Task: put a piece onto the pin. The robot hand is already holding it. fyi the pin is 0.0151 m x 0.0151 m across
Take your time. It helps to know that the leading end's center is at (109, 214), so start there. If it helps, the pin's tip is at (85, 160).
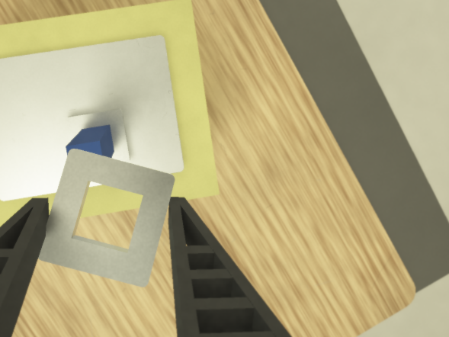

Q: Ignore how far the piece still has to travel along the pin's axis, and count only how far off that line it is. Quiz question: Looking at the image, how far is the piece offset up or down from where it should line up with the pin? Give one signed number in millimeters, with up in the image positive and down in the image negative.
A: +1.9 mm

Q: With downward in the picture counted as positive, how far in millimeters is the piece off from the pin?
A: -1.9 mm

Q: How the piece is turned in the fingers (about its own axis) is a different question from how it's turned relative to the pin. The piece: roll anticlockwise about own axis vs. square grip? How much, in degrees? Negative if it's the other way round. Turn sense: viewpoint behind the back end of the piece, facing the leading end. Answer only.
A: -15

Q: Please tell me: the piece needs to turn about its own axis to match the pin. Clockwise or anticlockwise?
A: anticlockwise

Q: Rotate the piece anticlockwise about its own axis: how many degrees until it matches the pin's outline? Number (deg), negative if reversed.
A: 24

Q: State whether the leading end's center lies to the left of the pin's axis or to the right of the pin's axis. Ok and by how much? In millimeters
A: right, 17.9 mm

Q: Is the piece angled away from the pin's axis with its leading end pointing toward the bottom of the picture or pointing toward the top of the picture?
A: down

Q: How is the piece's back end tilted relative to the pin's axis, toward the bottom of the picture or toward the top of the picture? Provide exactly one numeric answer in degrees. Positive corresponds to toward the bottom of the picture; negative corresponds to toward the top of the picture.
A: -14

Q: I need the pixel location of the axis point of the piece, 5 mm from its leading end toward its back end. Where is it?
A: (107, 216)

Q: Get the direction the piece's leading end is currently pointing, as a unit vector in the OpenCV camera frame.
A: [-0.05, 0.16, 0.99]

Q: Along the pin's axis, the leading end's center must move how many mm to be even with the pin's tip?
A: 71.1 mm

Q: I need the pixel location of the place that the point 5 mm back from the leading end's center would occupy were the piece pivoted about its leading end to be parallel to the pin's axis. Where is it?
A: (108, 221)

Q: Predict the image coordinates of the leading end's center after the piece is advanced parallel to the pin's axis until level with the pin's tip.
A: (126, 155)
